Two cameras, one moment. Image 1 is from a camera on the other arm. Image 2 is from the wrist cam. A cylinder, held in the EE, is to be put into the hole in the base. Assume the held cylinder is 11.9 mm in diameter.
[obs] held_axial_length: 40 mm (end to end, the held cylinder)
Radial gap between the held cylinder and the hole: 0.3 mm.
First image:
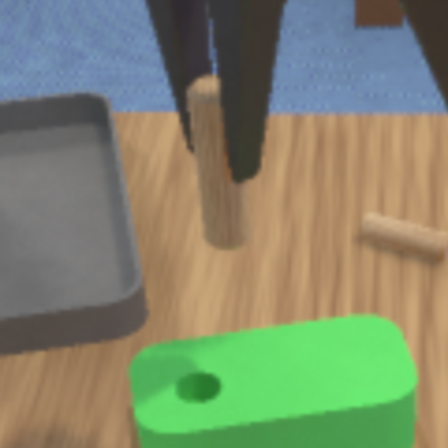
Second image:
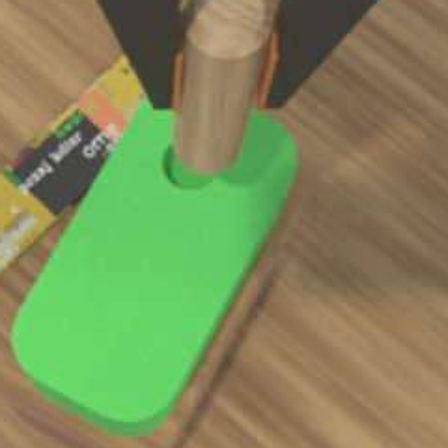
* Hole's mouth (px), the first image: [198, 387]
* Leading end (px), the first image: [228, 239]
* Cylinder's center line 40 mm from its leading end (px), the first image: [213, 86]
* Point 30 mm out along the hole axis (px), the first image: [186, 295]
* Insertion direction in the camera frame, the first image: [0.01, 0.68, 0.73]
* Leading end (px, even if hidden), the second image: [206, 145]
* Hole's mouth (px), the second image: [191, 162]
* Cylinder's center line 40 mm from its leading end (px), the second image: [229, 12]
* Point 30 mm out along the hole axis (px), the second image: [199, 95]
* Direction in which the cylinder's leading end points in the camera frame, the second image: [0.04, 0.17, 0.98]
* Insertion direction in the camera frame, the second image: [0.05, 0.17, 0.98]
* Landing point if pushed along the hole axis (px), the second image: [193, 225]
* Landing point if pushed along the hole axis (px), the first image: [240, 363]

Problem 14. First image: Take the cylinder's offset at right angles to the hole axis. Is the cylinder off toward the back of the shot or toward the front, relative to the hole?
Toward the back
